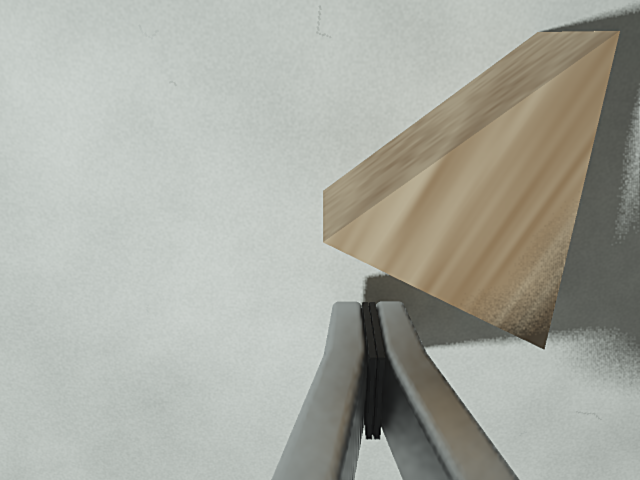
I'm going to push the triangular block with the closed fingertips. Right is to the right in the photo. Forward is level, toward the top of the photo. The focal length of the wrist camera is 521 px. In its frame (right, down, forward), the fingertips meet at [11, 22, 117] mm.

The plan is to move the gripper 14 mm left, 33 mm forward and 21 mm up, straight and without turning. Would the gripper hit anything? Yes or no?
Yes
